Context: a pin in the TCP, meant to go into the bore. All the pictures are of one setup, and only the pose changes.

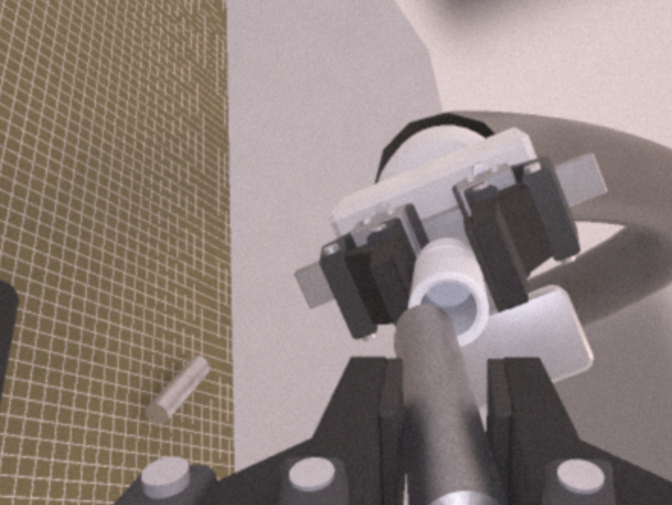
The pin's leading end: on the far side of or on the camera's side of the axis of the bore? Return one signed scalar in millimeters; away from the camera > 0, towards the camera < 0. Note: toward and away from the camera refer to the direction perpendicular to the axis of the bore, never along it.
3
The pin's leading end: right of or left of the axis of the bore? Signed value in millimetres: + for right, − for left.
-5
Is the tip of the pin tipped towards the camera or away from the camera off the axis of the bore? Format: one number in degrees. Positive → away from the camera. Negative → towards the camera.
-2
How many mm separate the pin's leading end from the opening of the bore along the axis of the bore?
4 mm

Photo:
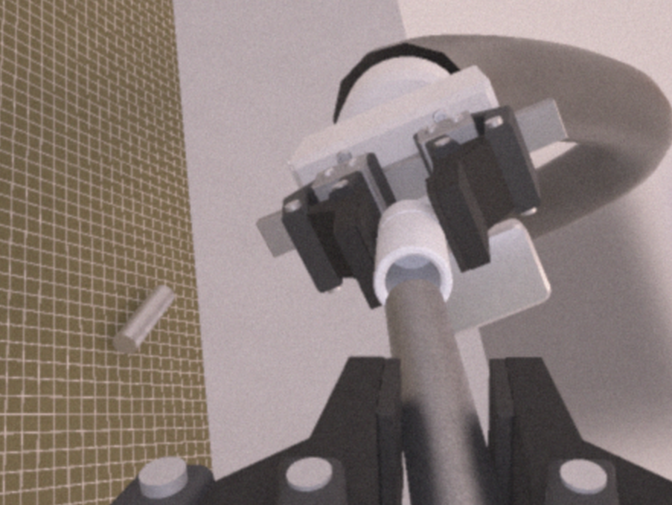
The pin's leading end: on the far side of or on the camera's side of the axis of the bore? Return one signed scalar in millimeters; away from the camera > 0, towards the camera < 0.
0
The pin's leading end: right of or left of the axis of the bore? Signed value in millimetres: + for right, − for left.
0
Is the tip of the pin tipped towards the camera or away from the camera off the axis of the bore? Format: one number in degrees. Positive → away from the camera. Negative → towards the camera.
-5
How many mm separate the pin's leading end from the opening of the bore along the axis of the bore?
8 mm

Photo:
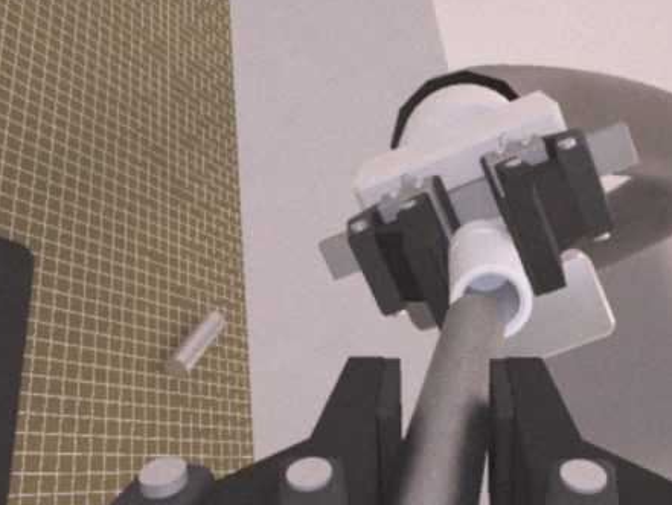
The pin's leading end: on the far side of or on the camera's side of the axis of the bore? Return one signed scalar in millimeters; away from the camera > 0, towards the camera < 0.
1
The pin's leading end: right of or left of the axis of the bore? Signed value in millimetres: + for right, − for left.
-3
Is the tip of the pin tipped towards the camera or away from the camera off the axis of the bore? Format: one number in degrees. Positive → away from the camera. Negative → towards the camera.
0
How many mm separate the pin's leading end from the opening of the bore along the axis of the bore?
2 mm
